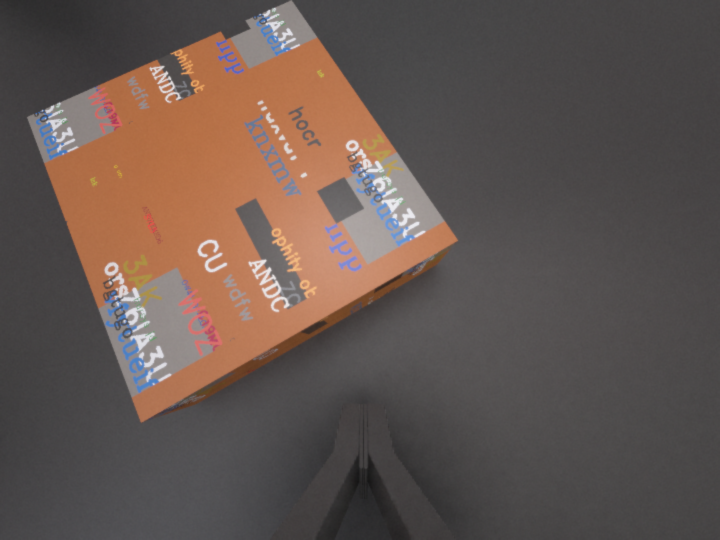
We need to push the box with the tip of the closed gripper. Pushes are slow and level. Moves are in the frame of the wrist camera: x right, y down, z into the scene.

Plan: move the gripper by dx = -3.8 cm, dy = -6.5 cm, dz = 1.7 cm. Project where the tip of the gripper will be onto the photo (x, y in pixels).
(274, 248)

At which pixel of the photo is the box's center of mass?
(245, 195)

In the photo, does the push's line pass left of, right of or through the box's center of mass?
Through it

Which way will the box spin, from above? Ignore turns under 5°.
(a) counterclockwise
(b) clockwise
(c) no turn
c

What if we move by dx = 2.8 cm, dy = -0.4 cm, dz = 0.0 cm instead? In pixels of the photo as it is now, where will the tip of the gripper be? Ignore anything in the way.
(439, 408)

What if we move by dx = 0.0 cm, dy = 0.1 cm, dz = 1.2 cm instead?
(363, 407)
